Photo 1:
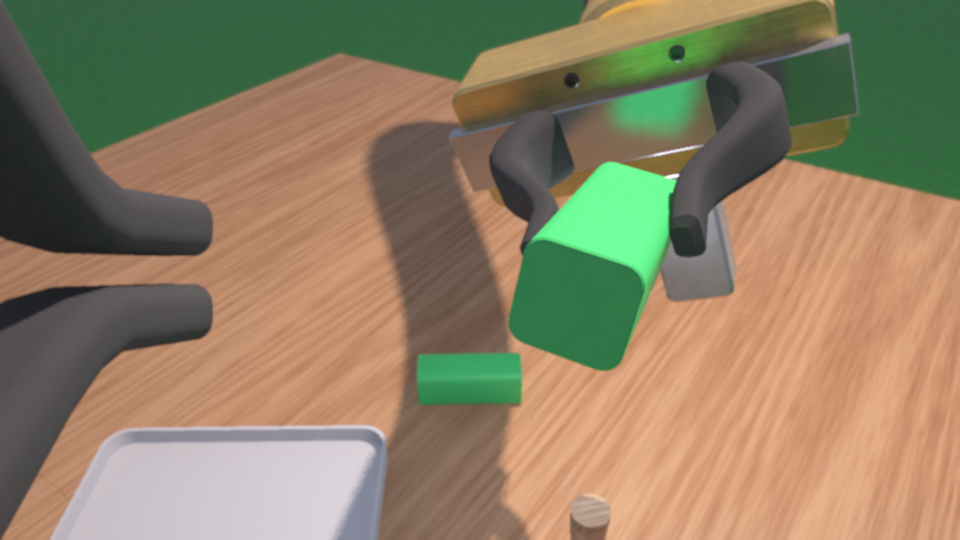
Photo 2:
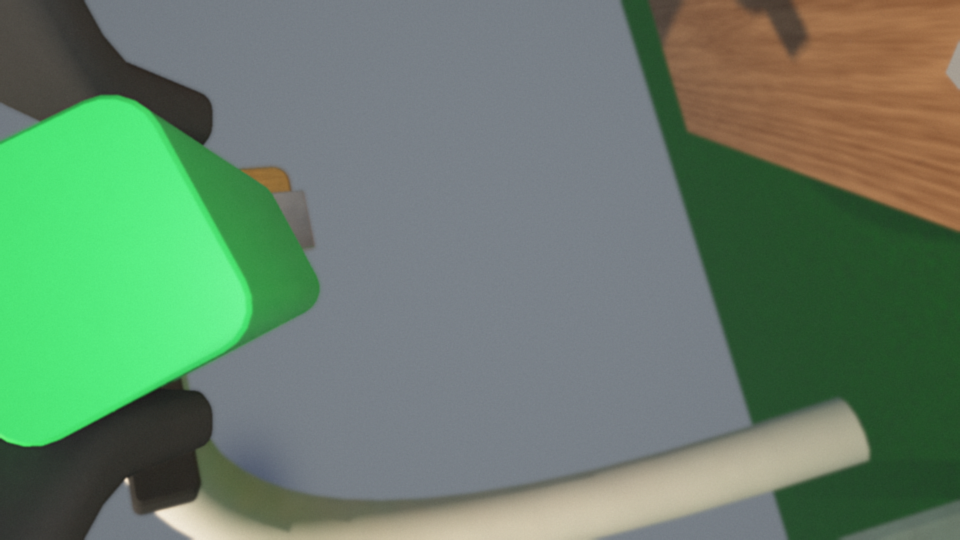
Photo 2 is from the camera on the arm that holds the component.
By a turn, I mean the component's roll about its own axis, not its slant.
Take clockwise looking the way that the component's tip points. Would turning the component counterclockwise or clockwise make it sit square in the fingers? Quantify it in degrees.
clockwise, 28°
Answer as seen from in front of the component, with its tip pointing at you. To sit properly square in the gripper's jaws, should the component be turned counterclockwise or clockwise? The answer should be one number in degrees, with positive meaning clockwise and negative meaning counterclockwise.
-28
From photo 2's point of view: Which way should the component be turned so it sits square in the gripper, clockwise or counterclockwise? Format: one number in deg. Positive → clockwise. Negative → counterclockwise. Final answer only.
28
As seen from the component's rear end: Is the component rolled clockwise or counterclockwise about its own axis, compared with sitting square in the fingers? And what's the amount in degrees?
counterclockwise, 28°
